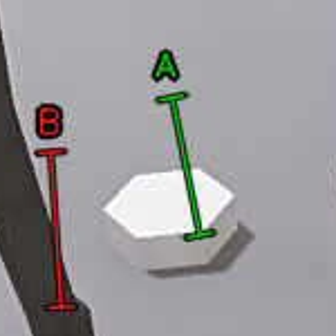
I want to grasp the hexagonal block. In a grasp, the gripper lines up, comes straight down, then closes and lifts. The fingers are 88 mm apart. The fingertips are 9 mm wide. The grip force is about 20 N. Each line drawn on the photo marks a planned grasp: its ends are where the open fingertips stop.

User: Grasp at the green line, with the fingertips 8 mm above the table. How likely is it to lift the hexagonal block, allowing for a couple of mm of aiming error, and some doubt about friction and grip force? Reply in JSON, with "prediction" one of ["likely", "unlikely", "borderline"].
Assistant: {"prediction": "unlikely"}
